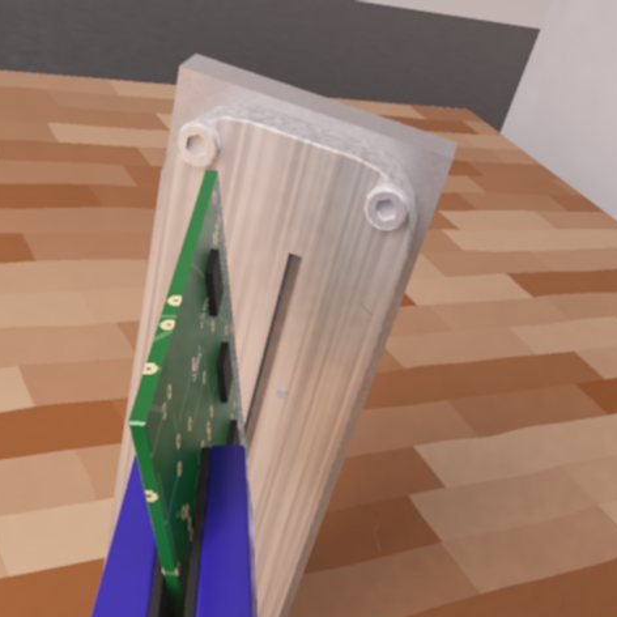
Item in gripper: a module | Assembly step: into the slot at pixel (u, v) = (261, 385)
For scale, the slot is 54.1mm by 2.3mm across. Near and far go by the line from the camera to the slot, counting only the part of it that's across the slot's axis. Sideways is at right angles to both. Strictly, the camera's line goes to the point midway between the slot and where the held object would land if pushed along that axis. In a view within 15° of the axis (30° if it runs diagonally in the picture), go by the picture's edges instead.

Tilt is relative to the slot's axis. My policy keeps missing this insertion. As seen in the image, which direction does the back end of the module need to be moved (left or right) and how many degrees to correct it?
Left, 11 degrees
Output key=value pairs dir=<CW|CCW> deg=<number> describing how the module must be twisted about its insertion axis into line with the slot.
dir=CW deg=14
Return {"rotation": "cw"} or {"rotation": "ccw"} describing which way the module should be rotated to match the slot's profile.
{"rotation": "cw"}
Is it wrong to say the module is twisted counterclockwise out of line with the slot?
No
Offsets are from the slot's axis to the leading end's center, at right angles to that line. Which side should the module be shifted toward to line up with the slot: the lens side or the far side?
the far side
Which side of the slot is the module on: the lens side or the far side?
the lens side
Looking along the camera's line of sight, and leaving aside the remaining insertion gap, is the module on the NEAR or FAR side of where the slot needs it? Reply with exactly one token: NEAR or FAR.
NEAR
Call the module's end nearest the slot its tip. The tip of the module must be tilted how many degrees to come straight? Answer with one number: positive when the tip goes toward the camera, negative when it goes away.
-4°
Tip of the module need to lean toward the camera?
No
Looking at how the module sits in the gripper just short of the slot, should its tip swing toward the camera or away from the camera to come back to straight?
Its tip should swing 4° away from the camera.
